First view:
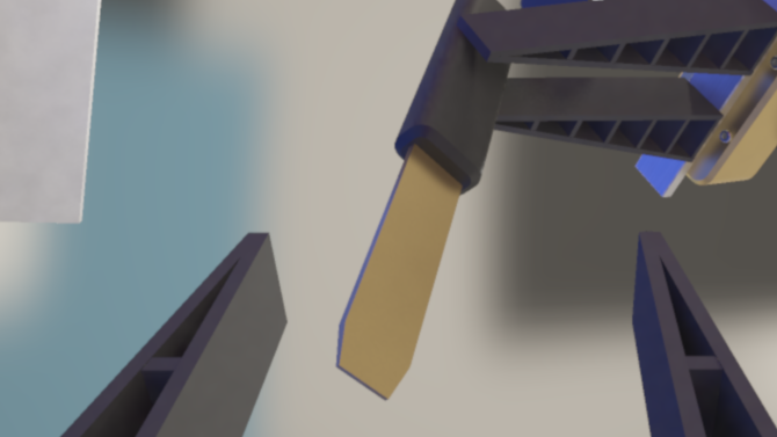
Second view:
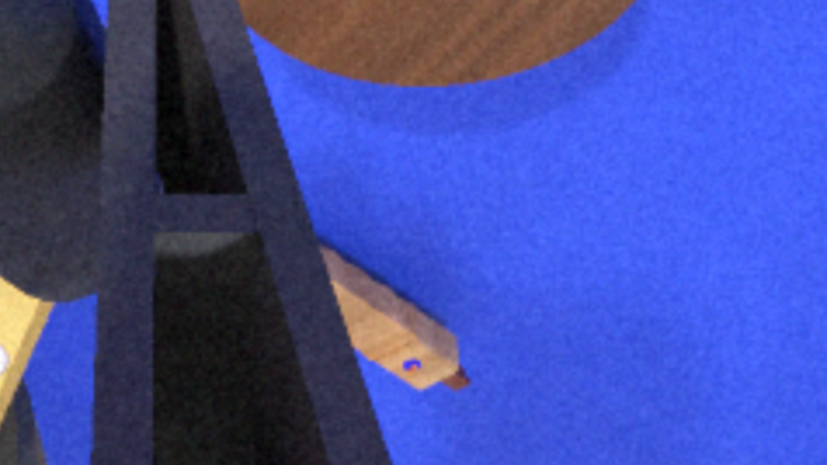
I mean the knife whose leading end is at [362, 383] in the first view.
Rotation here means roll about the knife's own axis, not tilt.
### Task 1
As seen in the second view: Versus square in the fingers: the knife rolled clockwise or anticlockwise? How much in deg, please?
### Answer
anticlockwise, 25 deg

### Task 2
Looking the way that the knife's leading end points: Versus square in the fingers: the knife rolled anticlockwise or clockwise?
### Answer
anticlockwise

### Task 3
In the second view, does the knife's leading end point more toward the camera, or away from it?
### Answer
away

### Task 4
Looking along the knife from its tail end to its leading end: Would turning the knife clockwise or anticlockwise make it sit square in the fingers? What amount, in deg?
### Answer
clockwise, 25 deg
